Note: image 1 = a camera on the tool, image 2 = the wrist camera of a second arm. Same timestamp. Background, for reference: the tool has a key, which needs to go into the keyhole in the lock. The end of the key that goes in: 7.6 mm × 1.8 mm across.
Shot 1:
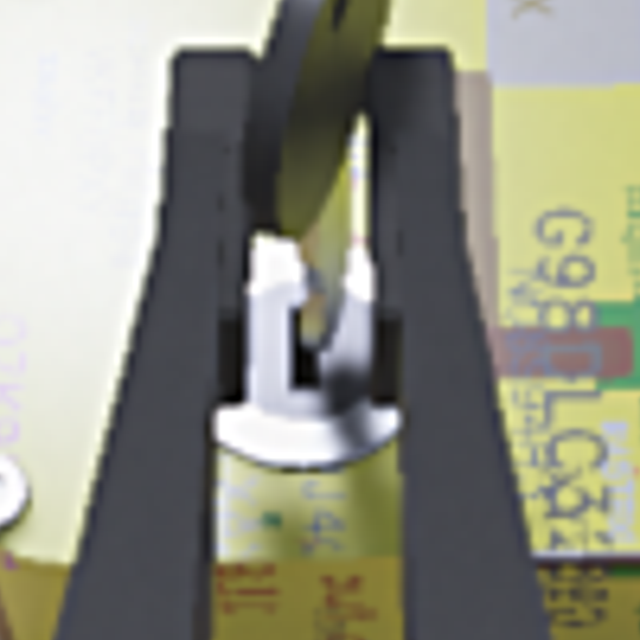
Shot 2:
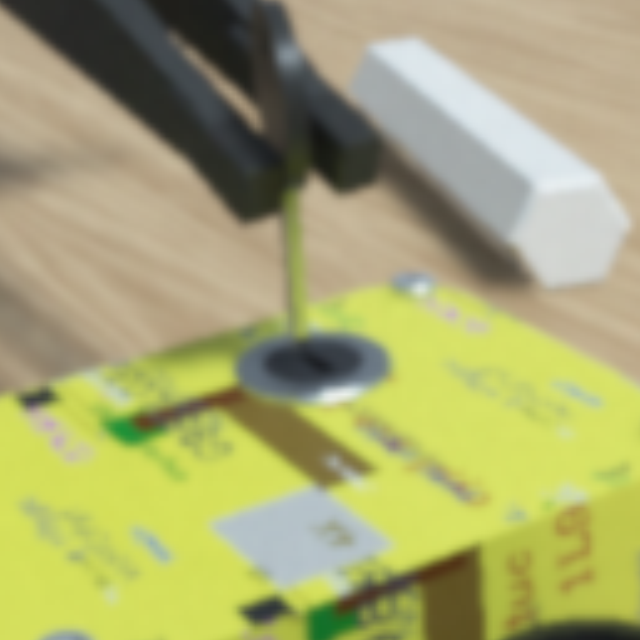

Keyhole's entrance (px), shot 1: (304, 349)
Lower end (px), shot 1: (323, 338)
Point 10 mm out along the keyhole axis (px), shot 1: (299, 287)
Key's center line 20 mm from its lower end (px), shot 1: (322, 195)
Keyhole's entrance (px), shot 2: (313, 361)
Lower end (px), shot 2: (299, 344)
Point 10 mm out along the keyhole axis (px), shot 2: (308, 290)
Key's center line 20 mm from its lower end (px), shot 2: (288, 204)
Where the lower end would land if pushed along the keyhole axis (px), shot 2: (300, 363)
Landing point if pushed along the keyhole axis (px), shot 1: (324, 354)

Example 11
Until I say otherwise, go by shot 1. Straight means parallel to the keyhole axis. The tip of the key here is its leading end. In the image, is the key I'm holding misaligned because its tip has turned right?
No

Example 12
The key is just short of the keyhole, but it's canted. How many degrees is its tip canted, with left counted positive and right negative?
+2°

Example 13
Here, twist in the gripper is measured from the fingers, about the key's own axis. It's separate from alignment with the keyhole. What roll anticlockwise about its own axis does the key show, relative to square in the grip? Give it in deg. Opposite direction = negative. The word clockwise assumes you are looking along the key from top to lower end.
-20

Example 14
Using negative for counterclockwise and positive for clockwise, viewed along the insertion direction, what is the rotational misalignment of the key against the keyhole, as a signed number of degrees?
+20°

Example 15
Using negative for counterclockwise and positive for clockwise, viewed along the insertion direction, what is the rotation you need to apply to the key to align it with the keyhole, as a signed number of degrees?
-20°

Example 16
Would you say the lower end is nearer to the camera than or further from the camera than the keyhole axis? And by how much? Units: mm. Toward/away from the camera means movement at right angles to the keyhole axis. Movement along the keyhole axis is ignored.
Nearer, 1 mm

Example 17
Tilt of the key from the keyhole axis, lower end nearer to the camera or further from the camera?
Nearer

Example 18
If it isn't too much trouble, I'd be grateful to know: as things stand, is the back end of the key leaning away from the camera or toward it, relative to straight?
Away
